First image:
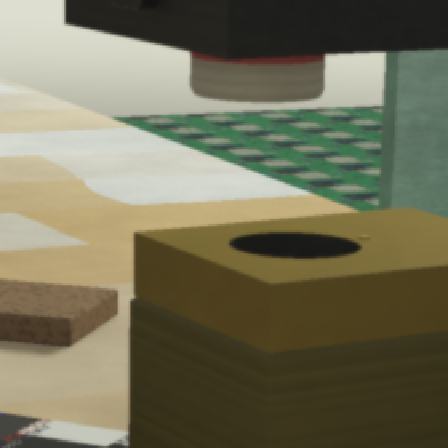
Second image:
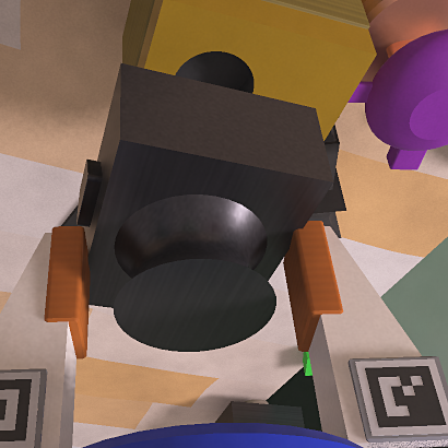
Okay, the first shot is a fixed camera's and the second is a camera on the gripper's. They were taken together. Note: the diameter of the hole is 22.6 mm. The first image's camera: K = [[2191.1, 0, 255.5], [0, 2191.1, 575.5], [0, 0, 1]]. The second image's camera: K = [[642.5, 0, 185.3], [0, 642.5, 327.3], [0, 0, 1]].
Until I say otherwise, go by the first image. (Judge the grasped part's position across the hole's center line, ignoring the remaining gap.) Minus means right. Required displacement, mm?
-7.1 mm

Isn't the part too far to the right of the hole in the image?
No

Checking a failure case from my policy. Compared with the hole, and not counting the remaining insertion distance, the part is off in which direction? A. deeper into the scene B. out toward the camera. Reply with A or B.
B
